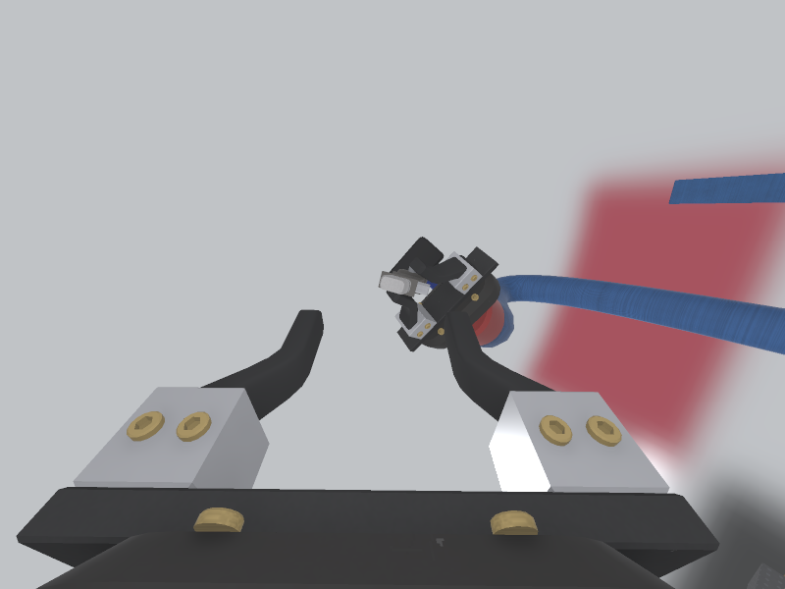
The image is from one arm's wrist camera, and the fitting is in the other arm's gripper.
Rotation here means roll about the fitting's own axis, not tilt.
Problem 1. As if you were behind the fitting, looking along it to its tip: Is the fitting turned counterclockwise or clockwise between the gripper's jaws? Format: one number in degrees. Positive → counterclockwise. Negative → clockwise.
-27

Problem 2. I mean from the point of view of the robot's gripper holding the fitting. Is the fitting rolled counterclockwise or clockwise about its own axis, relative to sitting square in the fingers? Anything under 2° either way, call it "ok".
clockwise

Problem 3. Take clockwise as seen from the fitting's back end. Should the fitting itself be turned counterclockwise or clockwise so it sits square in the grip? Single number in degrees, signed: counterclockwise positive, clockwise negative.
27

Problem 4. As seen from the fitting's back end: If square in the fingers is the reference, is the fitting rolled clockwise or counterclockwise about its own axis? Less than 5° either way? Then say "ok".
clockwise
